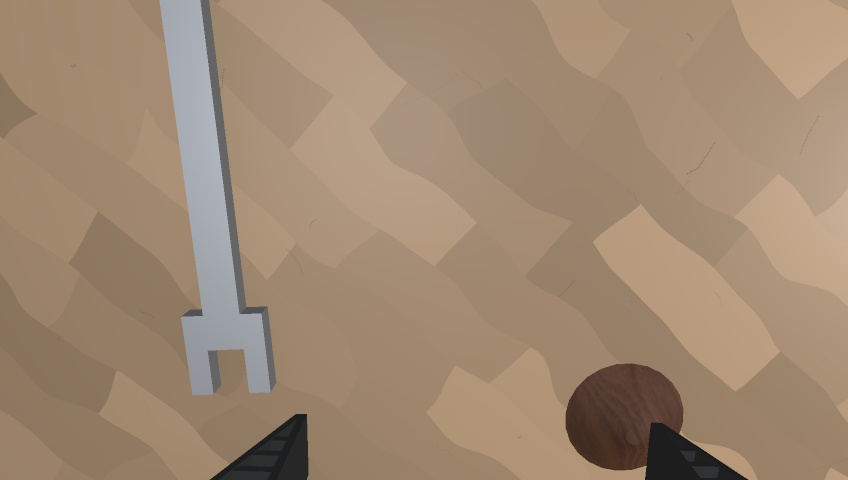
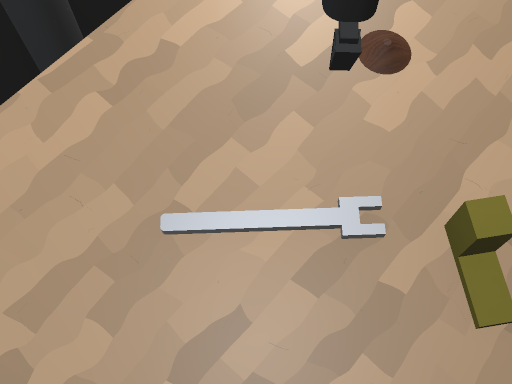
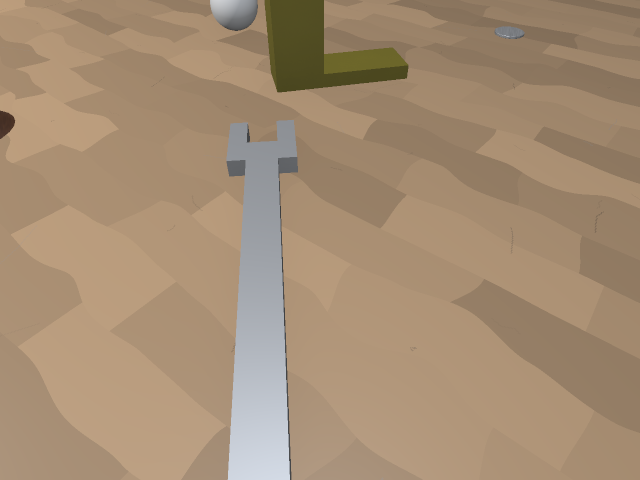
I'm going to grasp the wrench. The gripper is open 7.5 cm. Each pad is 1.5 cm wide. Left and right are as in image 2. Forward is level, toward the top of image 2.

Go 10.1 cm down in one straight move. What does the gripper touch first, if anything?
Nothing
